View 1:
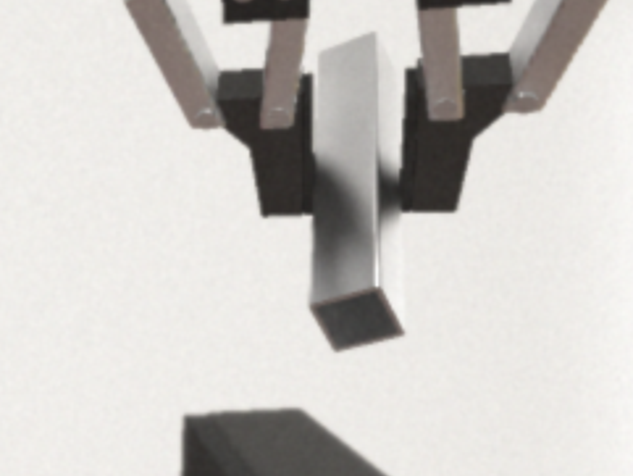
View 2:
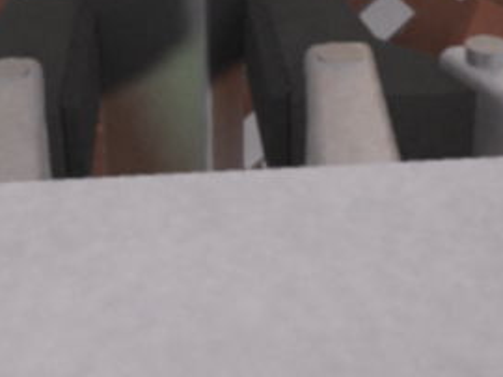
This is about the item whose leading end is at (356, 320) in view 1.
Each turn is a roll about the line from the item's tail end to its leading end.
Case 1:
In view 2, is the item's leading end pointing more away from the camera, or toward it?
away
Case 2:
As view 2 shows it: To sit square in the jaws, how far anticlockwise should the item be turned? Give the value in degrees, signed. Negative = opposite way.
21
